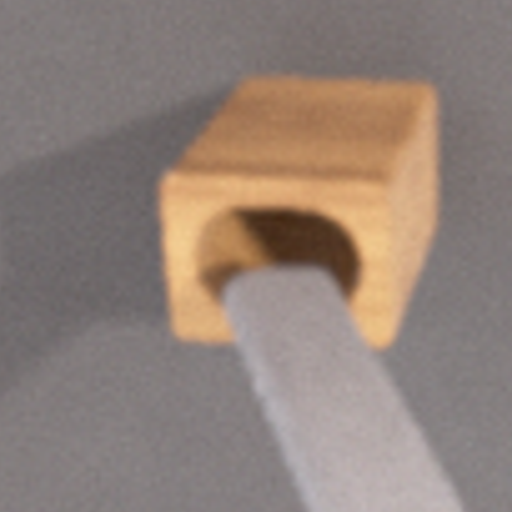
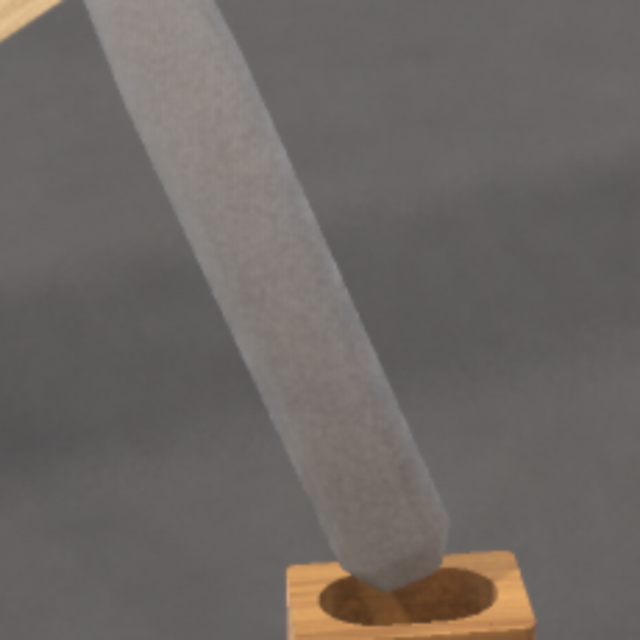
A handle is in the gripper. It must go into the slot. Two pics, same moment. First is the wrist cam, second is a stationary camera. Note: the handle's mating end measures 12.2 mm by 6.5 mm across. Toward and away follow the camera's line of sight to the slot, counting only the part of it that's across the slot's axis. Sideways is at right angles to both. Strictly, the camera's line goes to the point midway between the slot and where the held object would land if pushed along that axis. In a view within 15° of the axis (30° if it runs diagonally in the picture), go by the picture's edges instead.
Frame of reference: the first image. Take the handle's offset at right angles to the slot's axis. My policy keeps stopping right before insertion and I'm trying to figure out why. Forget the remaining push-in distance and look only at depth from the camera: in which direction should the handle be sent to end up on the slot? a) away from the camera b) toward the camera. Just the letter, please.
b
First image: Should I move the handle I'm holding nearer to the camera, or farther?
I should move it nearer.
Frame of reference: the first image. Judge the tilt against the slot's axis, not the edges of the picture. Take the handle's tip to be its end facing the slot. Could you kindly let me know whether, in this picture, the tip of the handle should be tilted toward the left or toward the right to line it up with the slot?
The tip should be tilted toward the right.
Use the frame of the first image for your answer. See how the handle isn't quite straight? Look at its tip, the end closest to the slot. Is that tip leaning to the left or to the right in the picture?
Left
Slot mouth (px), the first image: (278, 263)
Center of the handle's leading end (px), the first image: (273, 285)
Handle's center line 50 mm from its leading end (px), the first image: (370, 481)
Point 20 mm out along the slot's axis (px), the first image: (239, 332)
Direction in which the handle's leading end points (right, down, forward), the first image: [-0.31, -0.47, 0.82]
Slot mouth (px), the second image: (408, 596)
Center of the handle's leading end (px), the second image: (409, 574)
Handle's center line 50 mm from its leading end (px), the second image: (217, 152)
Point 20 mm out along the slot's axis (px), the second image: (404, 417)
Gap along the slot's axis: 0.001 m
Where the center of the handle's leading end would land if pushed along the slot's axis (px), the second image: (409, 587)
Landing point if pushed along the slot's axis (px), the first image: (276, 281)
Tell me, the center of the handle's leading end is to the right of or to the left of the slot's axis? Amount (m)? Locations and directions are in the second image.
0.000 m
